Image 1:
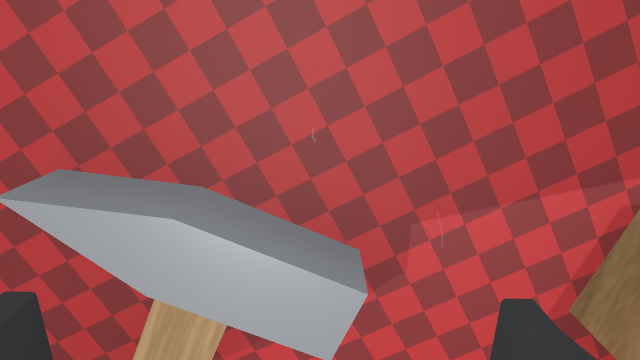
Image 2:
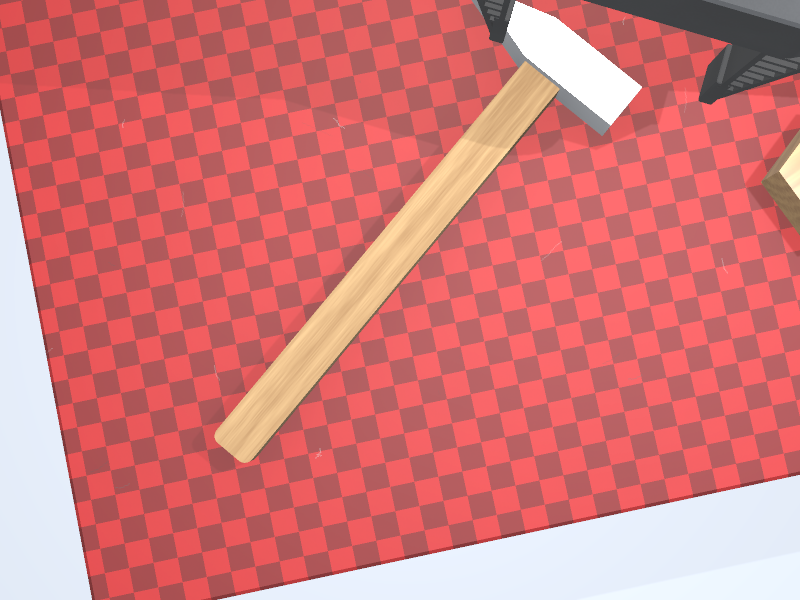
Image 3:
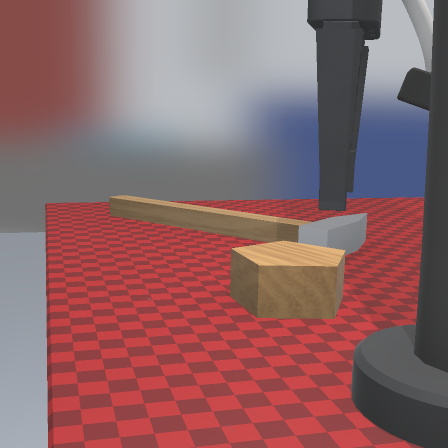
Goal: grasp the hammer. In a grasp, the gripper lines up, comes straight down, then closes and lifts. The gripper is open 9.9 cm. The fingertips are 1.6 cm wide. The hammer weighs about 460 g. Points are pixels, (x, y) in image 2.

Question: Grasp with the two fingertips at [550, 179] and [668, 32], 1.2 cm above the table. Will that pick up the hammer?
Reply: Yes.
